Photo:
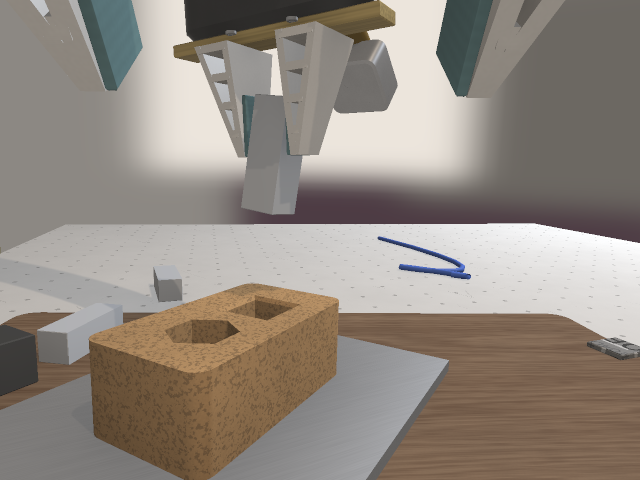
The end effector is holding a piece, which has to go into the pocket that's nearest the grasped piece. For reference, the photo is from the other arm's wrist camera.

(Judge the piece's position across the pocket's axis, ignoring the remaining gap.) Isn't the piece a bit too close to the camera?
No
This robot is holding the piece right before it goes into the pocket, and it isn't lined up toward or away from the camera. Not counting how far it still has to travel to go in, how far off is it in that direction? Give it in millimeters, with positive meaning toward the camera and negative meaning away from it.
-12 mm
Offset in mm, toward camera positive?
-12 mm
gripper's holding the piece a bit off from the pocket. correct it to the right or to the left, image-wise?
to the left
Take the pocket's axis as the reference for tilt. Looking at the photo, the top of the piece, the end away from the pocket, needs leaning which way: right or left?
left
